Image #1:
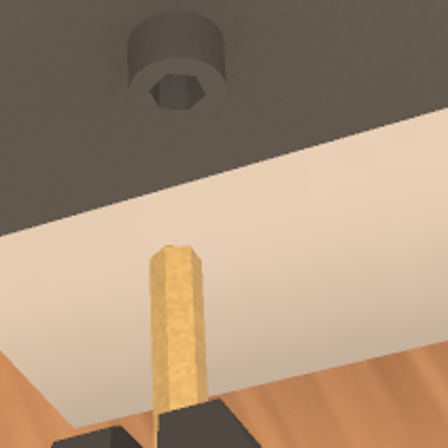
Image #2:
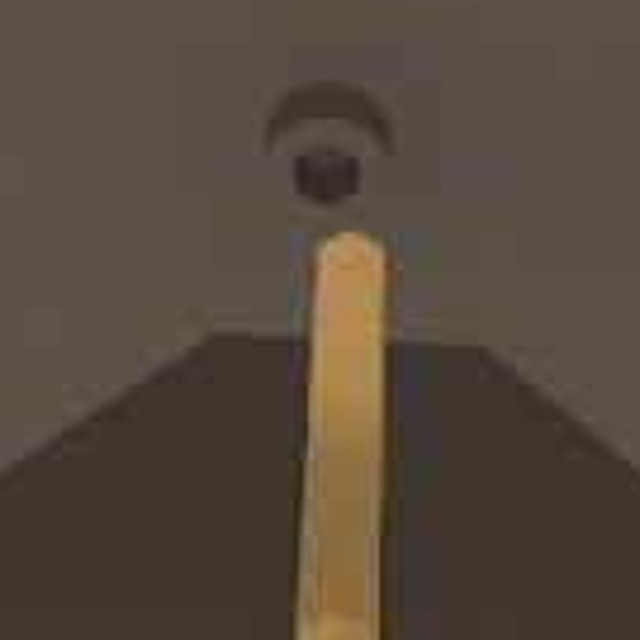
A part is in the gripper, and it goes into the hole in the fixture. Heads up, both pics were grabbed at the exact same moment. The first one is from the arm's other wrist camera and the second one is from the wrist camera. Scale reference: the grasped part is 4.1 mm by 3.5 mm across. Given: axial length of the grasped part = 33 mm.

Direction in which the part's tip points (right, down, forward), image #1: [-0.02, -0.89, 0.46]
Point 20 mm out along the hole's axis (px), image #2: (315, 349)
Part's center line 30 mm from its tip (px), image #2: (338, 606)
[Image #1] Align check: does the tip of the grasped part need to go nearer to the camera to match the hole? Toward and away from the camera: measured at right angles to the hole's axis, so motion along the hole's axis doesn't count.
Yes
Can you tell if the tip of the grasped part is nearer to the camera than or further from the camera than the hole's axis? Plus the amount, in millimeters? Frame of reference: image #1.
Further, 2.8 mm
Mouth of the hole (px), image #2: (326, 174)
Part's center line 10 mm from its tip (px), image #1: (179, 366)
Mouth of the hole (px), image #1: (177, 92)
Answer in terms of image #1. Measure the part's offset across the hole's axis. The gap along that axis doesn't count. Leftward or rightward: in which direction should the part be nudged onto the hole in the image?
Rightward
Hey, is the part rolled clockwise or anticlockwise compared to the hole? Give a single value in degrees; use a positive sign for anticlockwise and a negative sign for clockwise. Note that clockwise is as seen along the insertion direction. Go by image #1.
2.6
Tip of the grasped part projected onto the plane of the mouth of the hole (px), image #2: (355, 142)
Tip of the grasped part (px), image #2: (350, 259)
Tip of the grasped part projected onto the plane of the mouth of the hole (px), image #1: (170, 116)
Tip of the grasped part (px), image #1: (175, 257)
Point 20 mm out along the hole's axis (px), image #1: (185, 298)
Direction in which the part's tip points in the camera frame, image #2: [0.09, -0.40, 0.91]
